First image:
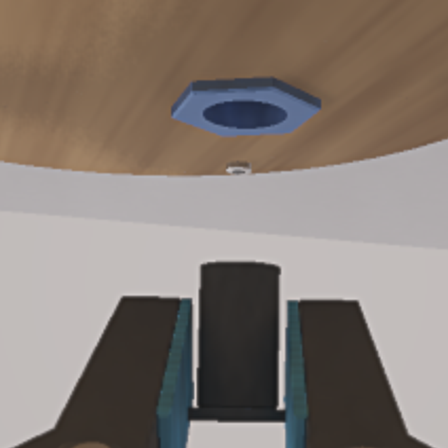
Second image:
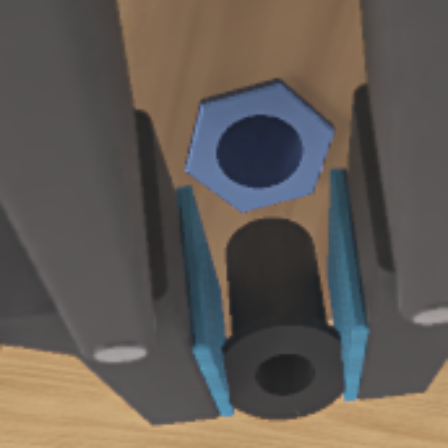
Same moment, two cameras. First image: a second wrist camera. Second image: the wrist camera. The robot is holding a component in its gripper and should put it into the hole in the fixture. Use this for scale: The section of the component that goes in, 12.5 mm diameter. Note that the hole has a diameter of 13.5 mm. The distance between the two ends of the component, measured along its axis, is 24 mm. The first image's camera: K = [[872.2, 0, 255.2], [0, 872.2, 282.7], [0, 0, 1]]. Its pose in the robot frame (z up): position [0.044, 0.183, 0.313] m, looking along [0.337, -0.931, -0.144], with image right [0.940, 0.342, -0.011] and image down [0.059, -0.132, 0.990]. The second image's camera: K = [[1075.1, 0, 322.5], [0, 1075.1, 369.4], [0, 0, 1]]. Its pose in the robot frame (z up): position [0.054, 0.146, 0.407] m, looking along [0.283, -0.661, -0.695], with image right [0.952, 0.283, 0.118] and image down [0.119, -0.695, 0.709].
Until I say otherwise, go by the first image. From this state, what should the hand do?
It's lined up and straight, so slide it straight in.
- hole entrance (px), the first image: (245, 115)
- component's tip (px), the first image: (240, 267)
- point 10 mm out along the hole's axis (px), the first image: (244, 176)
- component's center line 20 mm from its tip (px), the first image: (237, 397)
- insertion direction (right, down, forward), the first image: [0.01, -0.99, 0.14]
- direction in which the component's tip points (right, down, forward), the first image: [0.02, -0.99, 0.14]
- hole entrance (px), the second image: (259, 152)
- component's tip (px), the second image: (270, 253)
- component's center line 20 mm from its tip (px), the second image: (282, 354)
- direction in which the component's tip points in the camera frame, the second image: [-0.11, -0.71, 0.69]
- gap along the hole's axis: 24.4 mm
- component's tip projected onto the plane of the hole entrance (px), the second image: (256, 153)
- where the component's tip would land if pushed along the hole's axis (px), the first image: (242, 115)
